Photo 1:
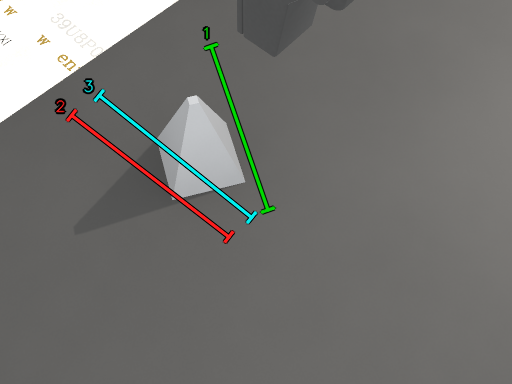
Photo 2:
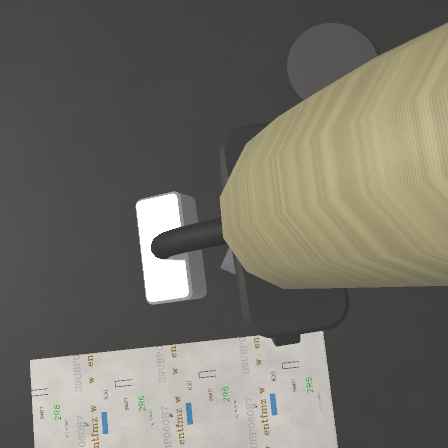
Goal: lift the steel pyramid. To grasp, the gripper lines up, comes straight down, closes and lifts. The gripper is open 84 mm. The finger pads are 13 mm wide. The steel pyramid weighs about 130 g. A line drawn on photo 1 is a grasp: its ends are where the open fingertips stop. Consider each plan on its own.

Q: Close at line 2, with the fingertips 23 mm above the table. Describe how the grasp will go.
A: The fingers miss it, and close on air.

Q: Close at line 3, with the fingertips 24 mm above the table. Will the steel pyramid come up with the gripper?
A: No

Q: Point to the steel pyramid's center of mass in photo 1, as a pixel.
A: [198, 145]
